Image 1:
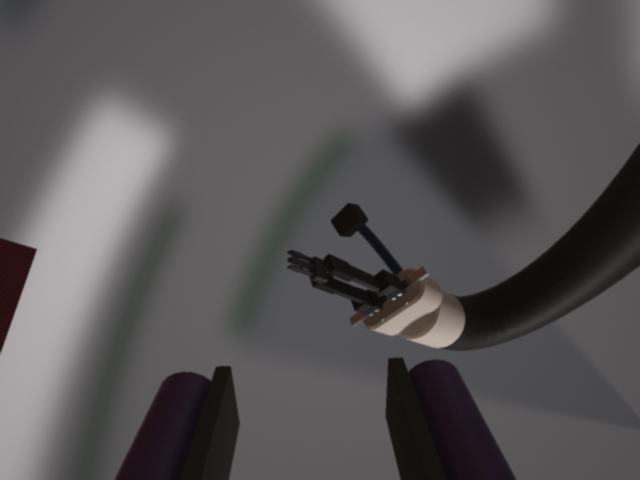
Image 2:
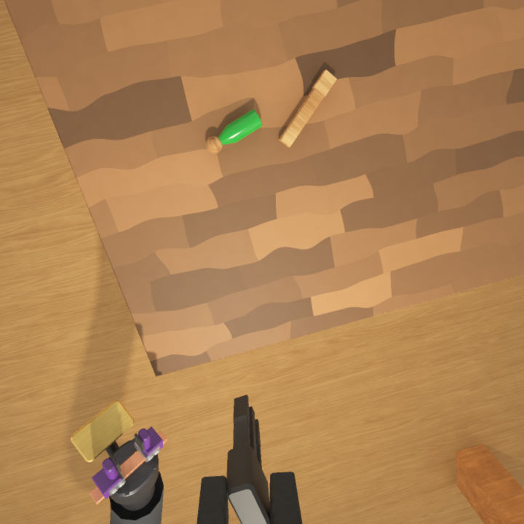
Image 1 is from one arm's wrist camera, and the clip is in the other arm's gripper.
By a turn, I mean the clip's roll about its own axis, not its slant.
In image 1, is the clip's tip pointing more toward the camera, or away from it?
Toward
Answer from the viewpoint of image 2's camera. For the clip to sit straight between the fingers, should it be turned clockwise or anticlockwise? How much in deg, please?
Clockwise, 18°
